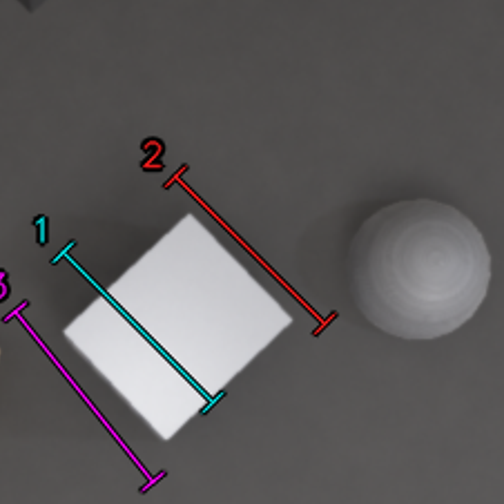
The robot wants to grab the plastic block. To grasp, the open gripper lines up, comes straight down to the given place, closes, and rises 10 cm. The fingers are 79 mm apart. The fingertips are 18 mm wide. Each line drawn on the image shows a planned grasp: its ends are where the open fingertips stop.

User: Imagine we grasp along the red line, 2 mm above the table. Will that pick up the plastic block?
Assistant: No
